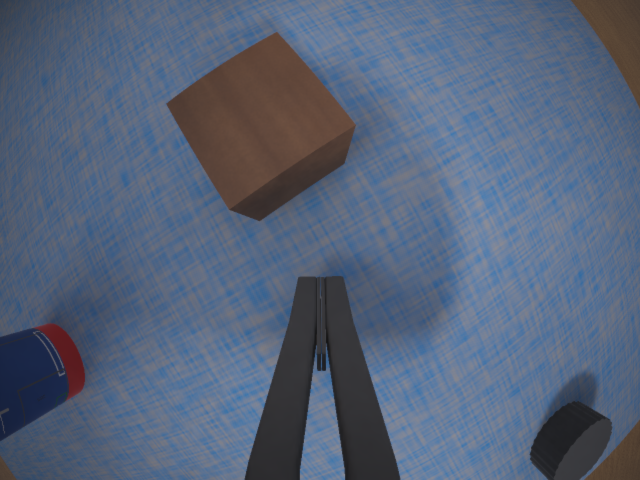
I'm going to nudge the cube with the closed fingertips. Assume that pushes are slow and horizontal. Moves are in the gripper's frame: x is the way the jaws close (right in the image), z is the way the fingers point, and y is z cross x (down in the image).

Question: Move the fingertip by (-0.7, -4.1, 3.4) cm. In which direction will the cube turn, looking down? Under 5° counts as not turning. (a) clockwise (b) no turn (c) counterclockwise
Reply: c
